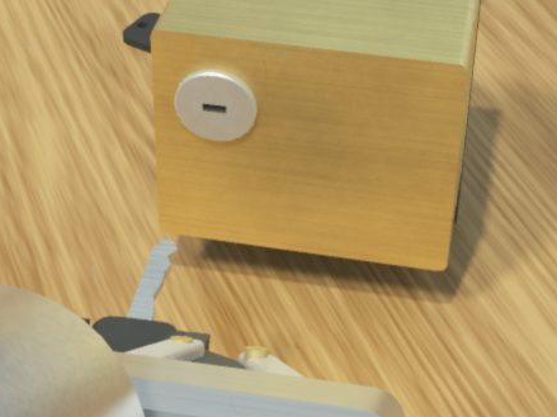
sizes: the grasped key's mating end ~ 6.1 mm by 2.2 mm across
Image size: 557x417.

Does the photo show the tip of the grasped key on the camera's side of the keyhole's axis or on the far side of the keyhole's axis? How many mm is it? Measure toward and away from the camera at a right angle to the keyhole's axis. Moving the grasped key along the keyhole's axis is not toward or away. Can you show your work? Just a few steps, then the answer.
Leading end at [169, 243], keyhole at [214, 108]
Gap along the axis ≈ 46.7 mm
Pushed straight in, it lands at [213, 127]
Its miss has a component of 18.6 px away from the camera
Scale that way ≈ 3.02 px/mm
Offset = 18.6 / 3.02 = 6.2 mm
=> Far side, 6.2 mm

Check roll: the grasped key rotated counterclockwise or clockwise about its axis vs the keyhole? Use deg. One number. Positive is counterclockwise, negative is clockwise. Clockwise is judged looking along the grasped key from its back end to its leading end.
2

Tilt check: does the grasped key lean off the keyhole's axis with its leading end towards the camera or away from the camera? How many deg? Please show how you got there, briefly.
If it were straight, the grasped key would be seen about 43° from end-on
It's seen about 43° from end-on
Its back end leans 43 - 43 = 0°
=> 0 deg

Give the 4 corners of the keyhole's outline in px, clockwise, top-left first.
[202, 103], [226, 106], [226, 113], [202, 110]

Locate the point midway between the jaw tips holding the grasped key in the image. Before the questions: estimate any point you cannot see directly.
[130, 358]

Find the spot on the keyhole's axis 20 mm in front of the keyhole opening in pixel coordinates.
[196, 154]

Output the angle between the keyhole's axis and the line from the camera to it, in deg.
38 deg

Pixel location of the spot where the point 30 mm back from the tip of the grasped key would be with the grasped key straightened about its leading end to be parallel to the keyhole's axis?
[135, 330]

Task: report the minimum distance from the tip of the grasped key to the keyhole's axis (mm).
6.4 mm
